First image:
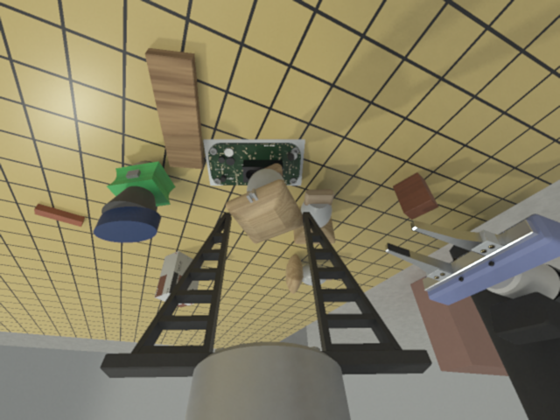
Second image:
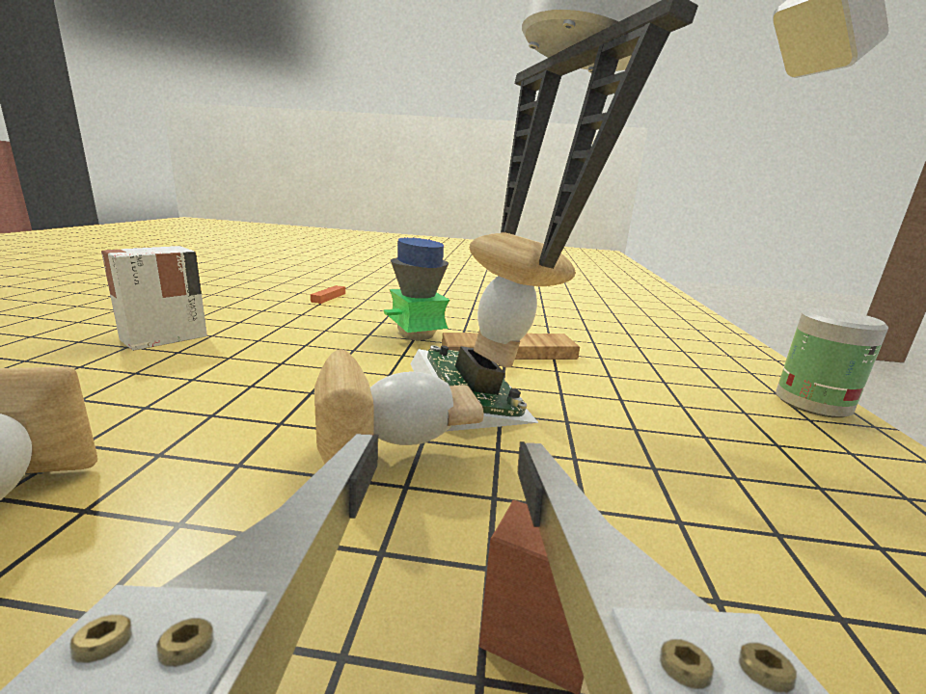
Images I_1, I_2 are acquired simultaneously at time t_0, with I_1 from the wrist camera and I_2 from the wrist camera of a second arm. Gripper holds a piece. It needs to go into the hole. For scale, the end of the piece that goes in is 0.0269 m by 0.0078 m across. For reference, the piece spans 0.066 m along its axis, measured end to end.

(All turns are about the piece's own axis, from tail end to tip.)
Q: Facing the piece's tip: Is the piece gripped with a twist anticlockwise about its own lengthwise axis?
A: No
